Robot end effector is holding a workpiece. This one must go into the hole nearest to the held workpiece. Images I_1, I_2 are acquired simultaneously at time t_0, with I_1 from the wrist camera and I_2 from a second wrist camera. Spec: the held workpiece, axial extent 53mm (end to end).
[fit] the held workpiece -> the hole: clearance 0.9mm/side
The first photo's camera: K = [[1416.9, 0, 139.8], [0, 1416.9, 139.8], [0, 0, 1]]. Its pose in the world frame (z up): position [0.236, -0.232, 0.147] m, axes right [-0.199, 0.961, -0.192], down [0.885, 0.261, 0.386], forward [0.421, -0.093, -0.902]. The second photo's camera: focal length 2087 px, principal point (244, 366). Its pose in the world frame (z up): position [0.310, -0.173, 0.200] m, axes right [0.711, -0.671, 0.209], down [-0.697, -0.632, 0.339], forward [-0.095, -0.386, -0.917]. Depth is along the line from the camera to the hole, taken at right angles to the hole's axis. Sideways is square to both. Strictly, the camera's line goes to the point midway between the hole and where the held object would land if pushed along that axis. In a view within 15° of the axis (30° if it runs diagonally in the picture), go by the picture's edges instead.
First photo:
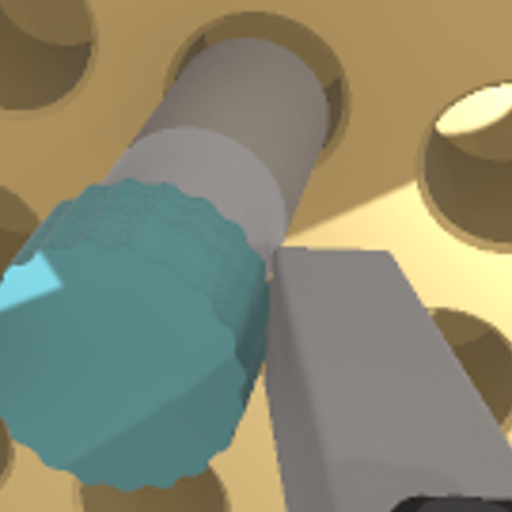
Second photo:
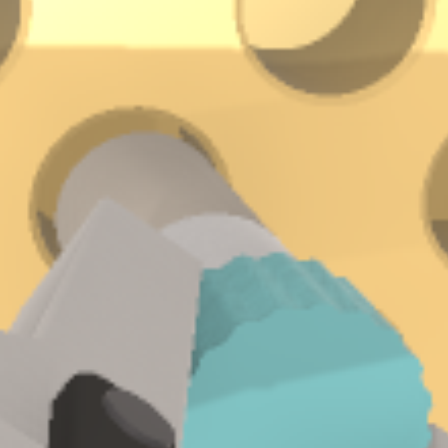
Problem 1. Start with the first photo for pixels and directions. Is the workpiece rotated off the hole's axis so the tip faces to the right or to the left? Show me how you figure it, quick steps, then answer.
Tip at (251, 109)
50 mm back along its center line: (118, 349)
If it were straight, that would be at (170, 355)
The difference has a component of 51.4 px to the left
At about 13.41 px/mm, that's 51.4 / 13.41 = 3.8 mm
Its back end leans asin(3.8 / 50) = 4° that way, so its tip points to the right
=> right
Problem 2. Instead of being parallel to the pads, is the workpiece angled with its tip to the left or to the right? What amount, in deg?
15 degrees right
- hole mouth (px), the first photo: (256, 101)
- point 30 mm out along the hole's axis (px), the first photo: (215, 224)
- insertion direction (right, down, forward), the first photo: [0.19, -0.39, 0.90]
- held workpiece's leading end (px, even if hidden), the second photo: (138, 212)
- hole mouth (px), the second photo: (132, 208)
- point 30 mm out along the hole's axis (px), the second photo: (188, 303)
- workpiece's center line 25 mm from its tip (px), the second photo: (204, 302)
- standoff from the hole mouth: 1.8 mm
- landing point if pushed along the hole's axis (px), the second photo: (135, 207)
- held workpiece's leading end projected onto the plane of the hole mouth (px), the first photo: (253, 103)
